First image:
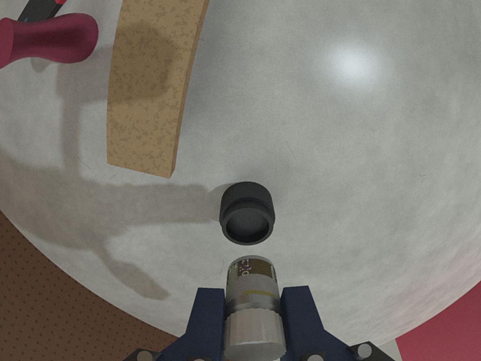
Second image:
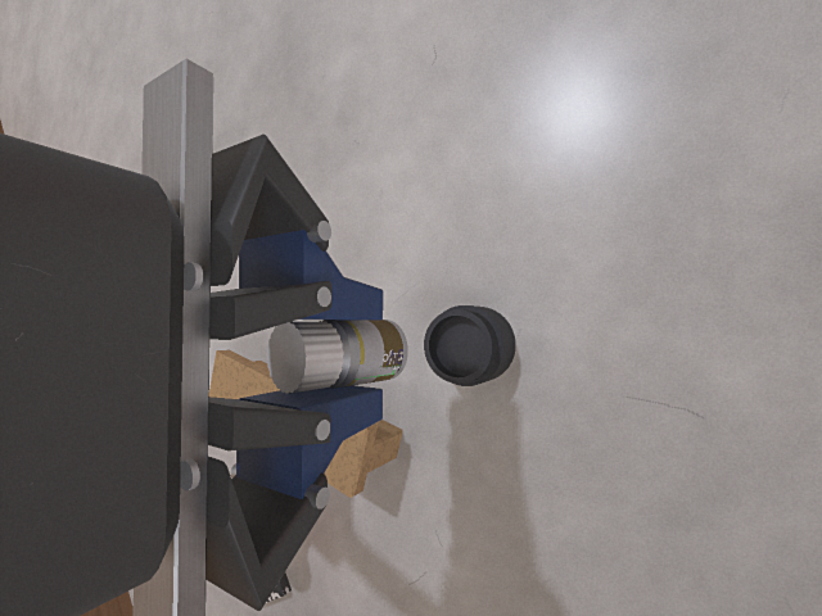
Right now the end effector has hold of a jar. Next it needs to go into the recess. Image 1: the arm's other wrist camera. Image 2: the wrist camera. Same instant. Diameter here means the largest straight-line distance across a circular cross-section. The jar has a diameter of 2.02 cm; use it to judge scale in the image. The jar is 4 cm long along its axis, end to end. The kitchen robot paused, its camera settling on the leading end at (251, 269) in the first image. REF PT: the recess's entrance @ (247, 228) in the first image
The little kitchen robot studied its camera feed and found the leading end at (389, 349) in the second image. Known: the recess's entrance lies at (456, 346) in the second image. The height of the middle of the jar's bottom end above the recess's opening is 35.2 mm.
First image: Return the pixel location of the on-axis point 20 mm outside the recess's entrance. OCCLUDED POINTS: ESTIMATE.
(248, 255)

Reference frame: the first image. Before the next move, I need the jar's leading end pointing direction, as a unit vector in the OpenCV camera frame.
[0.01, -0.35, 0.94]

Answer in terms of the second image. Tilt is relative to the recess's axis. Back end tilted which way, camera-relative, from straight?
Away from the camera.

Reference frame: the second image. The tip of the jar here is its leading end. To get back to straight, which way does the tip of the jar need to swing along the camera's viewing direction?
Away from the camera

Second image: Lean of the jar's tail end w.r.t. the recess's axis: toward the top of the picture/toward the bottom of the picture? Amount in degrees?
up, 1°

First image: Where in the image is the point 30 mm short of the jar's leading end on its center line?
(253, 328)

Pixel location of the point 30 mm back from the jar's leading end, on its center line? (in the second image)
(315, 354)

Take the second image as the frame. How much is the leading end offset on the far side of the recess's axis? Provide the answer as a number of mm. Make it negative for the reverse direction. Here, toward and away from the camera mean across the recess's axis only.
8.3

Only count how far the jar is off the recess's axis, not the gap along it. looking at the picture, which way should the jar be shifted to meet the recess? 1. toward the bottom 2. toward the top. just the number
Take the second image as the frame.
1

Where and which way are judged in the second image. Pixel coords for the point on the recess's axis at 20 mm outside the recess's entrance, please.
(432, 349)

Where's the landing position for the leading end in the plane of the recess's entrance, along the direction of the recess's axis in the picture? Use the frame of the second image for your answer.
(437, 344)

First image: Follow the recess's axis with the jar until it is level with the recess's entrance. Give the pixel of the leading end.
(248, 217)

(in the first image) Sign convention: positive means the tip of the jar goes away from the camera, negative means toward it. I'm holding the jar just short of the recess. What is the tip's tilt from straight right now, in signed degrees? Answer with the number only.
10
